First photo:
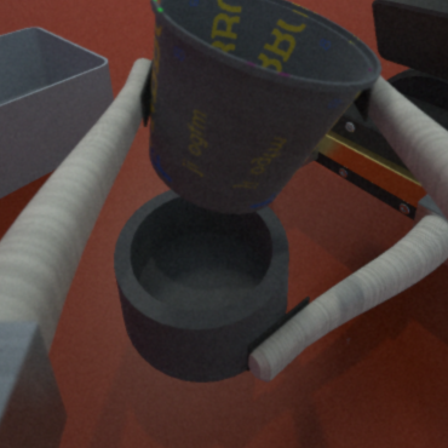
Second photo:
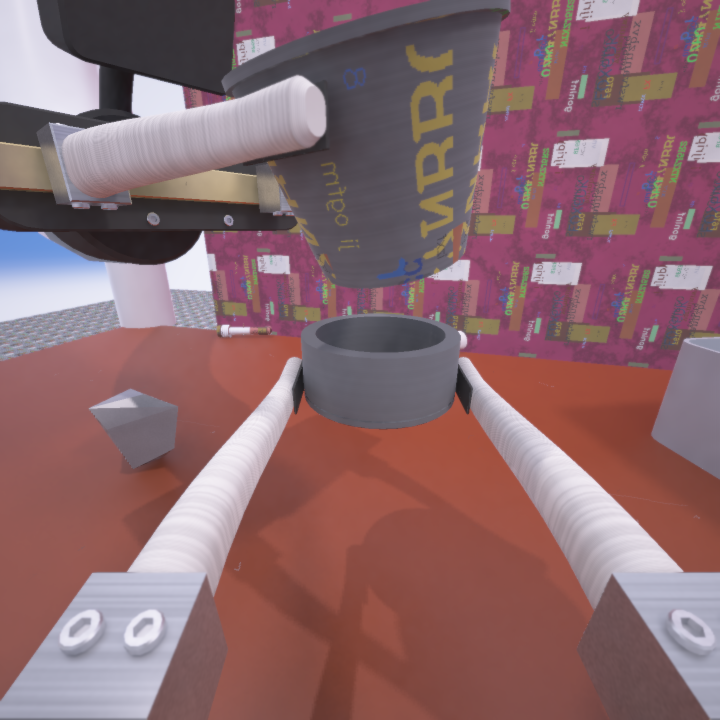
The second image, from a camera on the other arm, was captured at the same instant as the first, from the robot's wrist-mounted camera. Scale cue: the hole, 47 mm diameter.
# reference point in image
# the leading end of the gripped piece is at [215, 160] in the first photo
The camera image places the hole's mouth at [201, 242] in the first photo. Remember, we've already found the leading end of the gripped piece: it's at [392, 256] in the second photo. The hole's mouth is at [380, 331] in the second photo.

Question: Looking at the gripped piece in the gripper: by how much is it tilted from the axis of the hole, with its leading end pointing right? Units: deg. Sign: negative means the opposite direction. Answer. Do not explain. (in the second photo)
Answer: 11
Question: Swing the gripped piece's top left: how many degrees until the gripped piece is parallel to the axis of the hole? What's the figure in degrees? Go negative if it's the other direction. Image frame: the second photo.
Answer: -11
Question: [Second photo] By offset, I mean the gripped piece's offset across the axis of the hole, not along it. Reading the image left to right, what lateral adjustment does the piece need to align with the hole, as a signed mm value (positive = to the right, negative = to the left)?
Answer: -4 mm
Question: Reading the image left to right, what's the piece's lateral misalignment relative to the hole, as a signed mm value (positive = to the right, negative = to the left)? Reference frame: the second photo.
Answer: +4 mm
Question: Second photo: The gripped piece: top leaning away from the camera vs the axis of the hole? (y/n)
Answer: no
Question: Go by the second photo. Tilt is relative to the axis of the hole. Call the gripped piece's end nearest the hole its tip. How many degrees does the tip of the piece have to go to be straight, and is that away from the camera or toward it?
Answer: 15°, toward the camera
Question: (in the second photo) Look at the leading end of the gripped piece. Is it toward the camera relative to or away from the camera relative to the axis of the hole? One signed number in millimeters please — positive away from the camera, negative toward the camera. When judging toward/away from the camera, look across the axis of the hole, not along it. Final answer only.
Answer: -9
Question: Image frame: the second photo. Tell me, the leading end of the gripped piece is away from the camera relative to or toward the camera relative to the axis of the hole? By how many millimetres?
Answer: toward, 9 mm
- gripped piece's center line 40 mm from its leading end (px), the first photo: [255, 52]
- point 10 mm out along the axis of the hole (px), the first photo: [199, 219]
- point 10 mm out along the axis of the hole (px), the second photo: [380, 304]
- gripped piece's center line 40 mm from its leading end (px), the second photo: [367, 101]
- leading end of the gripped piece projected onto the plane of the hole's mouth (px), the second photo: [389, 339]
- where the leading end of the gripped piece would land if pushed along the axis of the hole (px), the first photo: [218, 223]
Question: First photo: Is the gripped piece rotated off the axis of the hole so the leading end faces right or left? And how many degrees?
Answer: left, 19°
